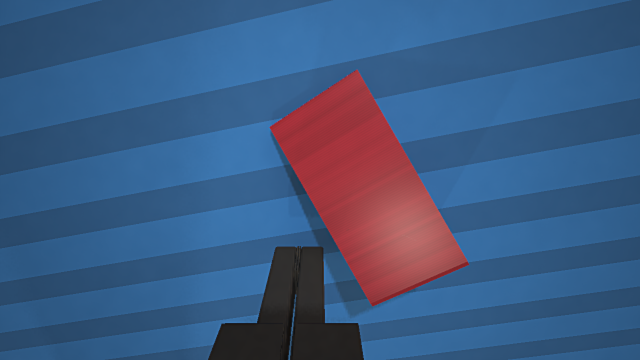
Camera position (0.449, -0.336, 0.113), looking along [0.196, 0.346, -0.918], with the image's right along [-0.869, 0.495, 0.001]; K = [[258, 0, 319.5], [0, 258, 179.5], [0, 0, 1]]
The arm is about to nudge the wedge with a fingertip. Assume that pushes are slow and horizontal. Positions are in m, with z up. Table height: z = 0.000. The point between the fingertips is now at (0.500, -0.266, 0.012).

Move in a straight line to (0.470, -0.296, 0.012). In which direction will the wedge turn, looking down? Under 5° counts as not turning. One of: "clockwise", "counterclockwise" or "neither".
clockwise

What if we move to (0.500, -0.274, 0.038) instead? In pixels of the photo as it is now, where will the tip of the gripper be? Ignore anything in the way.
(284, 289)
